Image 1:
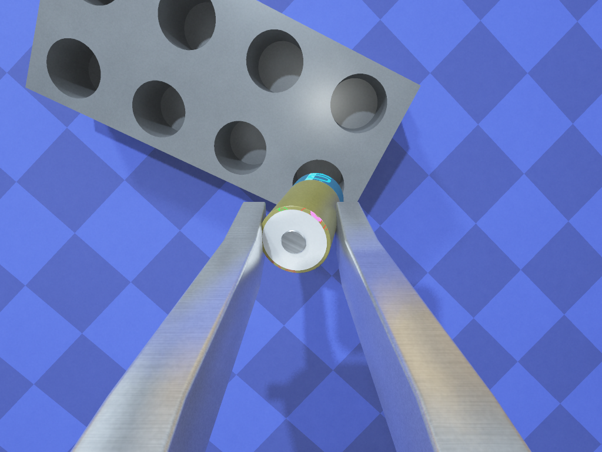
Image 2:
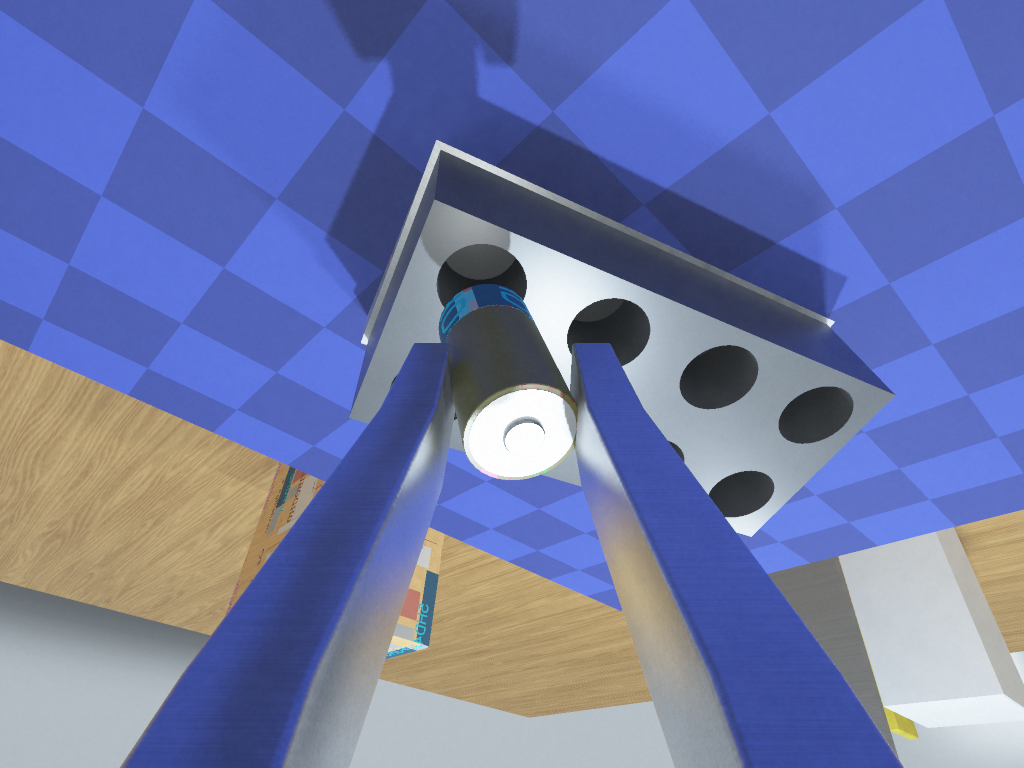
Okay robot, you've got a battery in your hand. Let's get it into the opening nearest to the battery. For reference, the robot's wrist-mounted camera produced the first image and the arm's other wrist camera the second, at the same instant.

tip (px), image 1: x=316, y=199
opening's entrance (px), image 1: x=318, y=185
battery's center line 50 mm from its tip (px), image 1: x=294, y=241
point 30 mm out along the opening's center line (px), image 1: x=317, y=199
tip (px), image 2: x=484, y=326
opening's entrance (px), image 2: x=482, y=286
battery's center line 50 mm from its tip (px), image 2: x=523, y=435
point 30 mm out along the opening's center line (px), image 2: x=484, y=336
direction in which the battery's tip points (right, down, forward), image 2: [-0.20, -0.54, 0.81]
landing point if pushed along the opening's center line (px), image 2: x=482, y=284
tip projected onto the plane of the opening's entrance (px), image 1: x=317, y=187

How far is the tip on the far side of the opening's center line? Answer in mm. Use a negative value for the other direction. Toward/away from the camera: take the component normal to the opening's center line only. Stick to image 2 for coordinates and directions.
-0.8

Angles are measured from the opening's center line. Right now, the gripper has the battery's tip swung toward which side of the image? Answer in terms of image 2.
Left

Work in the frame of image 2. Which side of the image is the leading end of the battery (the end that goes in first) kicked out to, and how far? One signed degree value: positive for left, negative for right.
8°

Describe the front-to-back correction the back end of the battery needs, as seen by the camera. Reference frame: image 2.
Leaning away from the camera

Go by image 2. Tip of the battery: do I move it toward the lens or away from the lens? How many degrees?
Toward the lens, 2°
